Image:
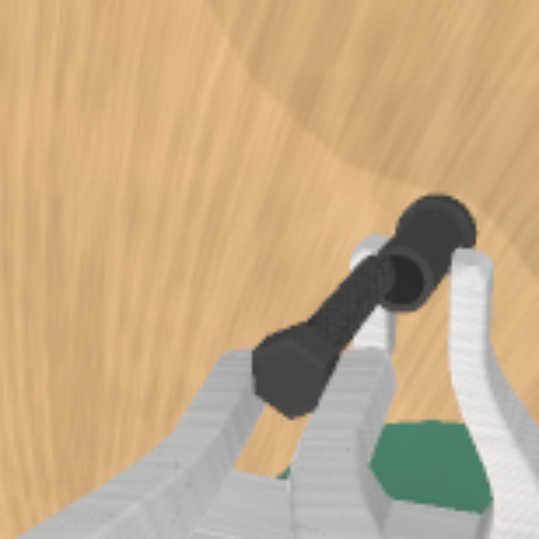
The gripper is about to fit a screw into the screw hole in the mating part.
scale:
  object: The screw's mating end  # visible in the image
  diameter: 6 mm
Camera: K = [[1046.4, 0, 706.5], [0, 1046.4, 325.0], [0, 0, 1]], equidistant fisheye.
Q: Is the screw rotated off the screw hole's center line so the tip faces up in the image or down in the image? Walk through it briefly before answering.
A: Tip at (377, 272)
30 mm back along its center line: (301, 364)
If it were straight, that would be at (310, 350)
The difference has a component of 14.5 px down in the image
At about 8.06 px/mm, that's 14.5 / 8.06 = 1.8 mm
Its rear end leans asin(1.8 / 30) = 3° that way, so its tip points up in the image
Answer: up
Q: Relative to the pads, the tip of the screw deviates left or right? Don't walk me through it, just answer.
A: right
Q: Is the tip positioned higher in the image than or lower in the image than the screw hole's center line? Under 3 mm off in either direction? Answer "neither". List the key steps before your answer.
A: Tip at (377, 272), screw hole at (399, 280)
Gap along the axis ≈ 0.4 mm
Pushed straight in, it lands at (378, 272)
Its miss has a component of 8.7 px up in the image
Scale that way ≈ 6.73 px/mm
Offset = 8.7 / 6.73 = 1.3 mm
Answer: neither
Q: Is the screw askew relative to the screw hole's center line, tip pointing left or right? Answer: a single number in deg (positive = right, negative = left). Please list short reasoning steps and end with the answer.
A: Tip at (377, 272)
30 mm back along its center line: (301, 364)
If it were straight, that would be at (310, 350)
The difference has a component of 10.7 px left
At about 7.85 px/mm, that's 10.7 / 7.85 = 1.4 mm
Its rear end leans asin(1.4 / 30) = 3° that way, so its tip points right
Answer: 3
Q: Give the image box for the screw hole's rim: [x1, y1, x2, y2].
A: [374, 255, 424, 305]
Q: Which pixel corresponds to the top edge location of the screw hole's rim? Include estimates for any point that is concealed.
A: (396, 255)
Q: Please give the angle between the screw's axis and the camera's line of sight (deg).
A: 28°
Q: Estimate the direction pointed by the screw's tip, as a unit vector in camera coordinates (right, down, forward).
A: [0.02, -0.40, 0.92]
